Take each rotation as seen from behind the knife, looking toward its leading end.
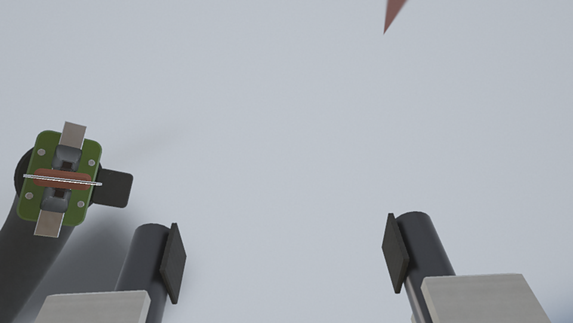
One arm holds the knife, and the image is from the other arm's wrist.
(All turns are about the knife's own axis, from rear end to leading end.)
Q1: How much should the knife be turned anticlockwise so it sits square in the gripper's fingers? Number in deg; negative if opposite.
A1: 4.7
